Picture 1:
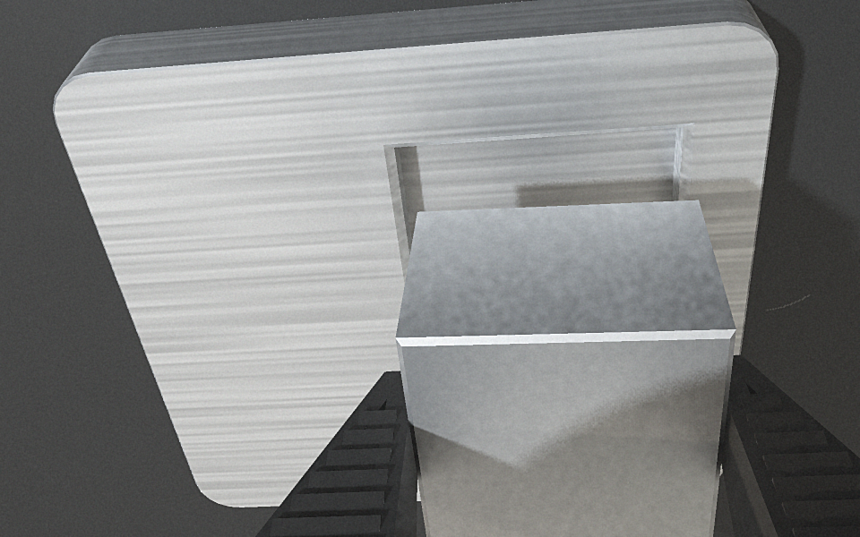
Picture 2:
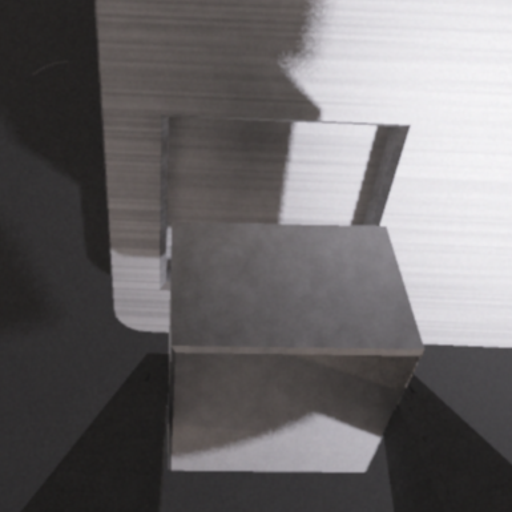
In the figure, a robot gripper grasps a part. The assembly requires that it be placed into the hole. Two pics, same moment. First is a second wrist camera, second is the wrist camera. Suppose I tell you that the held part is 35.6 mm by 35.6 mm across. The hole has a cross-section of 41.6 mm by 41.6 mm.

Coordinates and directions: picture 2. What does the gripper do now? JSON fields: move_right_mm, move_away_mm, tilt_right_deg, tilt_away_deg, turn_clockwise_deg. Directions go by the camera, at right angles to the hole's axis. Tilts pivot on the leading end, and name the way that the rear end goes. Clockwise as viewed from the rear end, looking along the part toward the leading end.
{"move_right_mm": 2.1, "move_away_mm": -3.4, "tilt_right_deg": -2, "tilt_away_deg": -3, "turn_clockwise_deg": 0}
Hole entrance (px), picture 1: (541, 257)
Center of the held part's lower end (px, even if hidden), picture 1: (558, 312)
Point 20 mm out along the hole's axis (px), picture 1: (549, 343)
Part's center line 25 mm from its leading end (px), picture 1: (564, 443)
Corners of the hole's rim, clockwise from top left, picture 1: (393, 152), (685, 131), (669, 349), (423, 360)
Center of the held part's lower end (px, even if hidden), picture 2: (266, 293)
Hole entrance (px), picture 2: (270, 216)
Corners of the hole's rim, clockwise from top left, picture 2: (168, 120), (401, 130), (352, 294), (165, 285)
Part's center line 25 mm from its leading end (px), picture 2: (280, 408)
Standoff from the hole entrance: 17.9 mm
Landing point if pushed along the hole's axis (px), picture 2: (261, 230)
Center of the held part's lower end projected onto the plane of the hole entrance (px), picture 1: (550, 237)
